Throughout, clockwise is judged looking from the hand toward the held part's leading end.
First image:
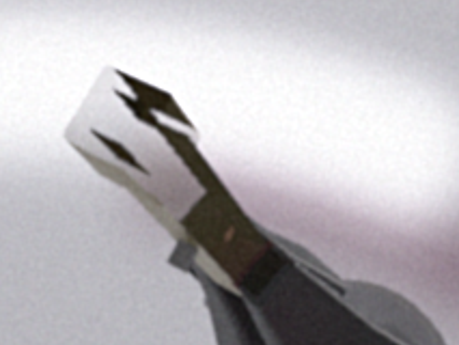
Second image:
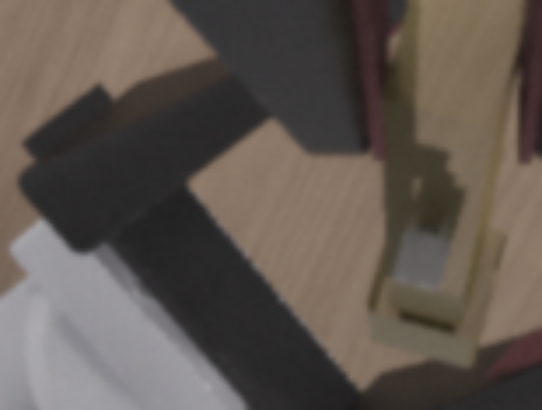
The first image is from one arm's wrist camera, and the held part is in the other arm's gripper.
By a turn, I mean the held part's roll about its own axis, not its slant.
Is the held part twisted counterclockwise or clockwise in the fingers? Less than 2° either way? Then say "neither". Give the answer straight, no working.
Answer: clockwise
